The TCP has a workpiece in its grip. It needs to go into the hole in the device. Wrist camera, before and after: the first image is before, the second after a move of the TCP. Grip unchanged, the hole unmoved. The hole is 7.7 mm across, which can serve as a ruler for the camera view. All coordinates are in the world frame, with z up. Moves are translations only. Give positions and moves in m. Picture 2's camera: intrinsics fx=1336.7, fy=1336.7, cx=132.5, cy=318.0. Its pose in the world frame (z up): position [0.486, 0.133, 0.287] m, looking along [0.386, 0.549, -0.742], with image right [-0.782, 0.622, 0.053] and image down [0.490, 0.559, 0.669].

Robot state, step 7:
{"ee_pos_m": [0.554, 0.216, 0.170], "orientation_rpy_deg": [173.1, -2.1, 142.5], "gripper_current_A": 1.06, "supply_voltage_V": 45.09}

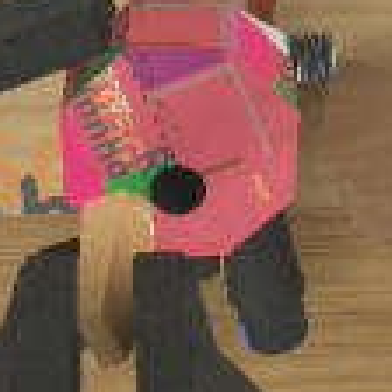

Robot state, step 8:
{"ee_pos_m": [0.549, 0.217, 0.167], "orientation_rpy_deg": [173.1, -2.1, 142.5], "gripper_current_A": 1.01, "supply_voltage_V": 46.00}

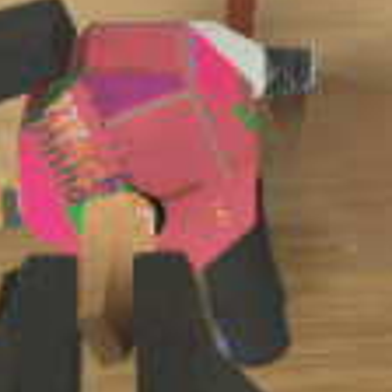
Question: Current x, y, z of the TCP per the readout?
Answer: [0.549, 0.217, 0.167]
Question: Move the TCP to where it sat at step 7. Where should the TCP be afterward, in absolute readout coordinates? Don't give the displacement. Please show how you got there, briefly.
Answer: Now at [0.549, 0.217, 0.167]
Move by [0.005, -0.001, 0.003]
x: 0.549 + 0.005 = 0.554
y: 0.217 - 0.001 = 0.216
z: 0.167 + 0.003 = 0.170
Answer: [0.554, 0.216, 0.170]
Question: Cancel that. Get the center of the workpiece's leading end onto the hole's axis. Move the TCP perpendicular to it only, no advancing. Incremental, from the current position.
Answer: [-0.001, 0.001, 0.000]
